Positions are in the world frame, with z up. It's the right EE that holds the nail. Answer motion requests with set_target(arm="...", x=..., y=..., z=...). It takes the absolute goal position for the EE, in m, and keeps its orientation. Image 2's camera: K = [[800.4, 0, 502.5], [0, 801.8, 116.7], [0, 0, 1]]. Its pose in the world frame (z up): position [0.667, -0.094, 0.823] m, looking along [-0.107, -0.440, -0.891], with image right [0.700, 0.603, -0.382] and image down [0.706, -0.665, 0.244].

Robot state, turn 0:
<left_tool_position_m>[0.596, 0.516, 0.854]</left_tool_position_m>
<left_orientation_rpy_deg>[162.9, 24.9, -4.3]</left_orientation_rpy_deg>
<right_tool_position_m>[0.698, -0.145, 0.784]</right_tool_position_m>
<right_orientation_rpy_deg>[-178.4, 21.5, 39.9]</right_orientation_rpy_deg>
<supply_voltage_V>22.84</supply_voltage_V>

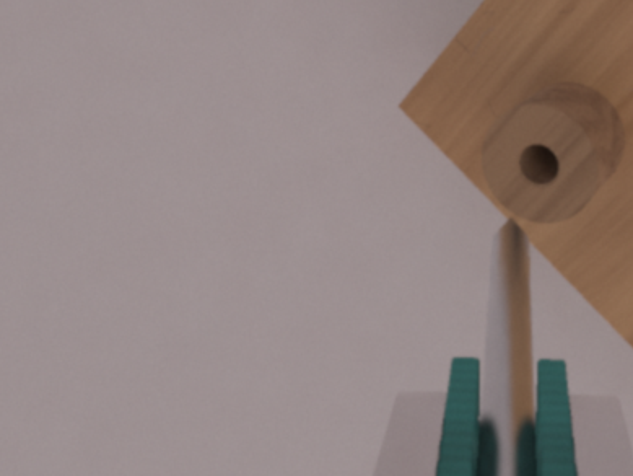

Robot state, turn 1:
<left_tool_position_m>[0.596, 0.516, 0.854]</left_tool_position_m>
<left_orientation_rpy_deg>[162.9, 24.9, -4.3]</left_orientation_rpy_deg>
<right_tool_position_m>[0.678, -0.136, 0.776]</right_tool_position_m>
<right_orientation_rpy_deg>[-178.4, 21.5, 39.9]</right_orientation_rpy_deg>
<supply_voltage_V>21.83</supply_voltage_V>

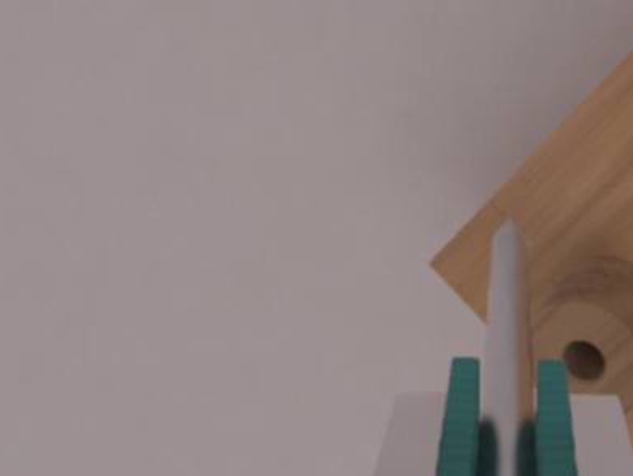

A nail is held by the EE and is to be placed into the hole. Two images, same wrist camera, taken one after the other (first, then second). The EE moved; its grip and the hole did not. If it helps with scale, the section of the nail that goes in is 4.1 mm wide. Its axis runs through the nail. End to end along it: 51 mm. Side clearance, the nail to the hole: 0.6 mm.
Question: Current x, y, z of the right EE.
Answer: [0.678, -0.136, 0.776]
